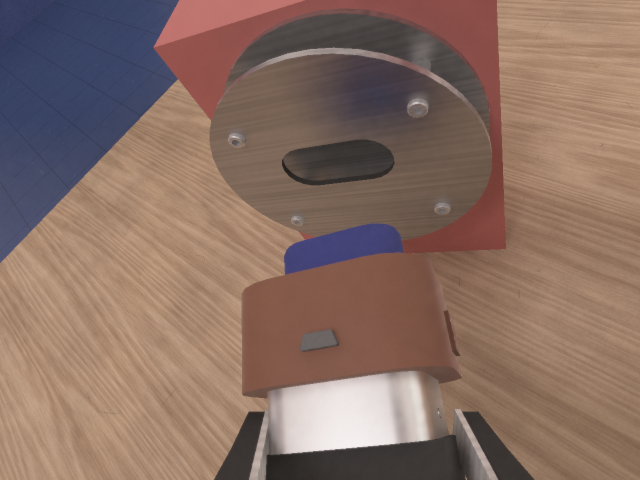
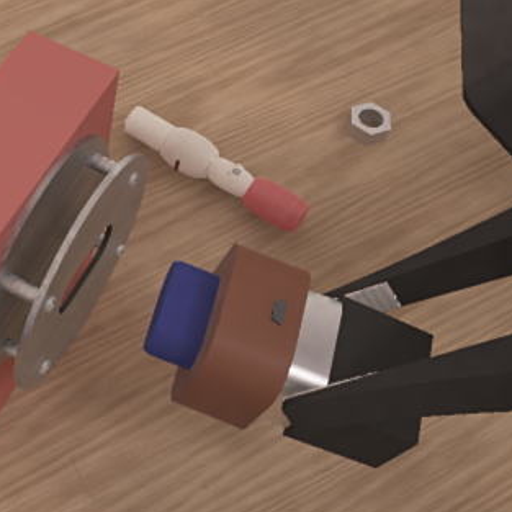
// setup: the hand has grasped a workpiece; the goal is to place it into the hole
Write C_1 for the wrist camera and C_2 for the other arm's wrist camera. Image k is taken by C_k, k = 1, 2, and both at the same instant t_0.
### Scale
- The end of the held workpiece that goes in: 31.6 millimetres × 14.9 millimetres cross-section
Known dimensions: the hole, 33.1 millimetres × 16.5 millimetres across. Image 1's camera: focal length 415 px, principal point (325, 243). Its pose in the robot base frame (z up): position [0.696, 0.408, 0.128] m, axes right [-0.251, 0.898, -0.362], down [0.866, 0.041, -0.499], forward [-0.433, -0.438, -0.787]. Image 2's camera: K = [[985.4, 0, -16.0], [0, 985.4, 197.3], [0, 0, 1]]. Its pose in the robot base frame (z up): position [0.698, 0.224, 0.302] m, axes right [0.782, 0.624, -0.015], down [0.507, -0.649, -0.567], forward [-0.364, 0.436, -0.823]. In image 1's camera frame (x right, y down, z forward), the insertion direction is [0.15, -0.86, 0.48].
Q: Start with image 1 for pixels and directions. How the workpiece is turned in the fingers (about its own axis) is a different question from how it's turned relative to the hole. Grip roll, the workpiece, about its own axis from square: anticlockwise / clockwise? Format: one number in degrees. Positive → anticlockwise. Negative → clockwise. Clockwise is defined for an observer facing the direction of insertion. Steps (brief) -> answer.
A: Across its tip, its midline runs from (289, 256) to (395, 229)
Square in the fingers, that would run from (284, 248) to (396, 238)
So it's rolled about 22° anticlockwise
Answer: 22

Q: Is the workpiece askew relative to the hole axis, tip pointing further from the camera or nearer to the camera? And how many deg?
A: Nearer, 3°

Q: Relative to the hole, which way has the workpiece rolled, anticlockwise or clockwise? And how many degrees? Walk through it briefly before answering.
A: Across its tip, its midline runs from (289, 256) to (395, 229)
Matched to the hole, that would run from (289, 256) to (395, 229)
So it's rolled about 0°
Answer: 0°

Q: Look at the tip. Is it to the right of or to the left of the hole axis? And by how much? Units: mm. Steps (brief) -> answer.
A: Tip at (340, 243), hole at (336, 164)
Gap along the axis ≈ 23.6 mm
Pushed straight in, it lands at (351, 173)
Its miss has a component of 16.3 px to the right
Scale that way ≈ 3.48 px/mm
Offset = 16.3 / 3.48 = 4.7 mm
Answer: Right, 4.7 mm

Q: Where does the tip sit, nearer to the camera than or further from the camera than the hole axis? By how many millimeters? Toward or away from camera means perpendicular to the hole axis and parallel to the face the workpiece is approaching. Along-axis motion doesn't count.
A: Further, 2.9 mm
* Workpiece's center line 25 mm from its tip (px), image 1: (351, 338)
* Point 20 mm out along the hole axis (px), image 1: (325, 223)
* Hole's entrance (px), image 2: (86, 268)
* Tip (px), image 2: (159, 304)
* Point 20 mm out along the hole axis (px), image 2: (145, 299)
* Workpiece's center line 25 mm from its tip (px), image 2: (238, 336)
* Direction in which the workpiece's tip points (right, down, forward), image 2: [-0.93, -0.37, 0.08]
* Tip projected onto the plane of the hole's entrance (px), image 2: (89, 268)

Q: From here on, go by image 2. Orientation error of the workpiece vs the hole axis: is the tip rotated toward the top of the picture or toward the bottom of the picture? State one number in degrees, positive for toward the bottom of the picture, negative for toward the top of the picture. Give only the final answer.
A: 6

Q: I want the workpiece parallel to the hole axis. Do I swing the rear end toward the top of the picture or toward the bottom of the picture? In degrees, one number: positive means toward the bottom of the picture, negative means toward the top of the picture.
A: 6

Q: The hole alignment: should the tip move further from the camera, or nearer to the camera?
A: Nearer

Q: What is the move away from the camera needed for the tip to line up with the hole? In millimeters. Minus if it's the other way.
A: -5.5
